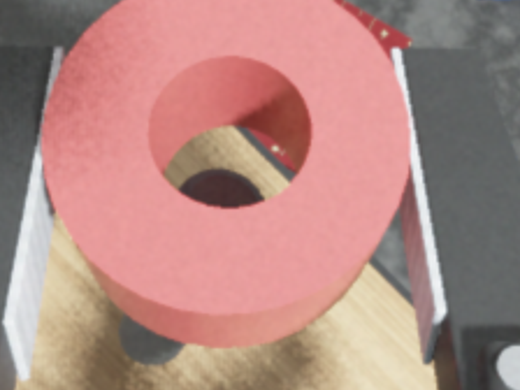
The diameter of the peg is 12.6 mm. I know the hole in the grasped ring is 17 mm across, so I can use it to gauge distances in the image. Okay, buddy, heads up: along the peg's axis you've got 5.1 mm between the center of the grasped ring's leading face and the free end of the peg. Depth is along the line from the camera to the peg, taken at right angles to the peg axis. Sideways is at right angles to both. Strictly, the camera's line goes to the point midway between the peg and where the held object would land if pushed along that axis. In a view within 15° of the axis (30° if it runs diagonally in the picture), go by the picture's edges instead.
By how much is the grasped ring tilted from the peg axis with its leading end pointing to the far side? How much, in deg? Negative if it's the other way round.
8
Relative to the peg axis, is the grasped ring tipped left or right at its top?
left
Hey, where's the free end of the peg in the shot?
(222, 210)
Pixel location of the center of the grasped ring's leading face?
(230, 190)
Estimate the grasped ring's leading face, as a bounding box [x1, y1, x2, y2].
[72, 51, 382, 347]
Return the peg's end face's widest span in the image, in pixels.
75 px
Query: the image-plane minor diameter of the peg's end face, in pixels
70 px
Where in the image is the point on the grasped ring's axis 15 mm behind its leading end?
(230, 149)
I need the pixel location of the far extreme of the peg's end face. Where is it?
(239, 180)
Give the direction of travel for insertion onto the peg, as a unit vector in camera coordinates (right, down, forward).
[-0.30, 0.44, 0.85]
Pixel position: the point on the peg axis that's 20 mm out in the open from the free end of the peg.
(256, 151)
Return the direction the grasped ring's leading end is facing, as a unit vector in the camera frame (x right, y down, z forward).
[-0.12, 0.40, 0.91]
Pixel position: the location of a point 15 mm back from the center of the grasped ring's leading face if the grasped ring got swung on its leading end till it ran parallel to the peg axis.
(256, 143)
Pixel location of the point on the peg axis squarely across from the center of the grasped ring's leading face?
(230, 196)
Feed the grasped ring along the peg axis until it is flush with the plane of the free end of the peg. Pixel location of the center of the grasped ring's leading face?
(222, 204)
